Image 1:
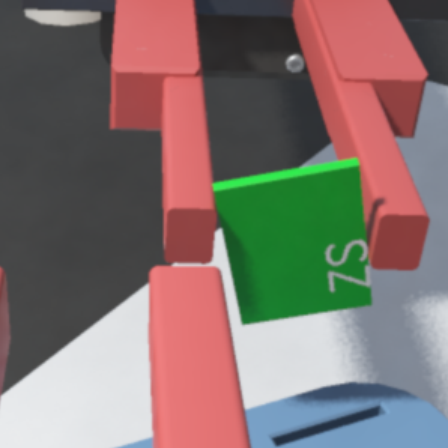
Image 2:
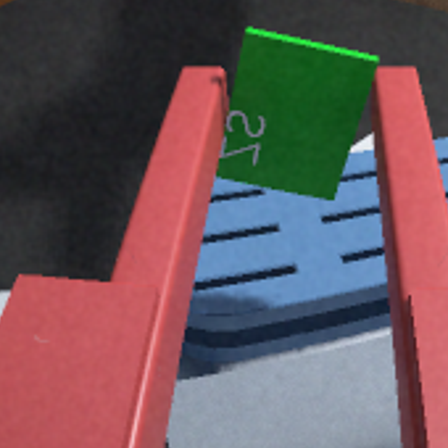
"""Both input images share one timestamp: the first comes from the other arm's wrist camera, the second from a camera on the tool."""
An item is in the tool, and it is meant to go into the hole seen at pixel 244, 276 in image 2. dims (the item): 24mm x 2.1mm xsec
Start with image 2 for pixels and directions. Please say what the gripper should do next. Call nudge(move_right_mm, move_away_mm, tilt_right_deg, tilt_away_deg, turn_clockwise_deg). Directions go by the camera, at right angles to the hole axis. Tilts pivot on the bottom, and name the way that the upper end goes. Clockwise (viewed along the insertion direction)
nudge(-6.0, 1.2, -9, -3, -20)
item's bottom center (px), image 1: (305, 312)
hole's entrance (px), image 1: (329, 423)
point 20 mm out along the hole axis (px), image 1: (336, 349)
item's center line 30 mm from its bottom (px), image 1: (286, 183)
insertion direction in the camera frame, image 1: [0.07, 0.79, 0.61]
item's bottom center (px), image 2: (275, 187)
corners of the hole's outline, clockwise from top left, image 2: (191, 281), (293, 263), (296, 271), (193, 289)
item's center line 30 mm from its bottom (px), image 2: (310, 53)
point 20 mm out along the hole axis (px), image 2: (244, 213)
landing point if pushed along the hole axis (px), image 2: (270, 281)
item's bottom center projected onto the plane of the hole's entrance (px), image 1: (299, 421)
